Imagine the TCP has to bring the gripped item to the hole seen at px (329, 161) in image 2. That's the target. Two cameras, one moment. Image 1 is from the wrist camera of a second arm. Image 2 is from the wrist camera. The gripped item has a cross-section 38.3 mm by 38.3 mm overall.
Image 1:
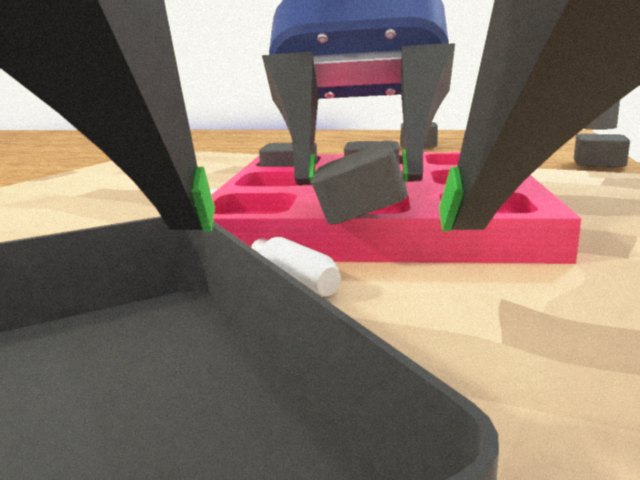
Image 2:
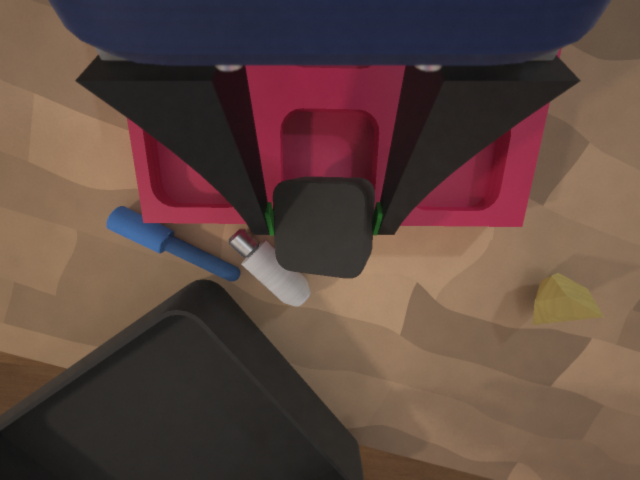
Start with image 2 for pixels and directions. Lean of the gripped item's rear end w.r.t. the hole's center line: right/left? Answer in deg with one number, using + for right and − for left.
-20

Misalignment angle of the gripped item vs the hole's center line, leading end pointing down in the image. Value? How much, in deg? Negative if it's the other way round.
0

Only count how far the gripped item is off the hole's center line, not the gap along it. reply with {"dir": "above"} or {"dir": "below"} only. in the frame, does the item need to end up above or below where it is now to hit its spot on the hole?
{"dir": "above"}

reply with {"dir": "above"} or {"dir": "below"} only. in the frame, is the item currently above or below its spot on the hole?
{"dir": "below"}
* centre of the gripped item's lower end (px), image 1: [367, 202]
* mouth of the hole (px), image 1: [366, 202]
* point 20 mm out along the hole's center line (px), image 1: [366, 163]
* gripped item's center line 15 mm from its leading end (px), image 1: [356, 173]
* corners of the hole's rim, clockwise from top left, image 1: [327, 192], [408, 191], [411, 213], [318, 214]
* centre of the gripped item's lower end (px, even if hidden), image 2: [332, 219]
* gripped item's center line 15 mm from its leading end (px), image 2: [322, 226]
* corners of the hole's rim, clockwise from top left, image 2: [279, 107], [380, 109], [373, 209], [281, 208]
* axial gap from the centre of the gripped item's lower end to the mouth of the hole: 6 mm
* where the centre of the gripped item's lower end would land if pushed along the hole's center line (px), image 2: [331, 216]
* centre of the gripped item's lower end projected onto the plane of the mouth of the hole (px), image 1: [368, 215]
